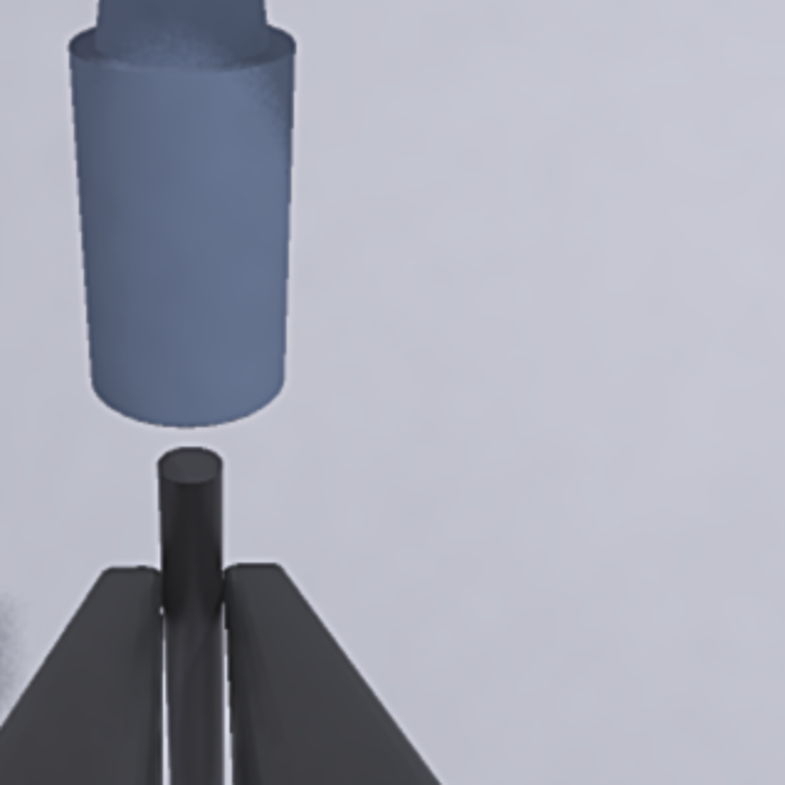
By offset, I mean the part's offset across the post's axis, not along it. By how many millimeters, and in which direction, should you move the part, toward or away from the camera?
14.7 mm away from the camera
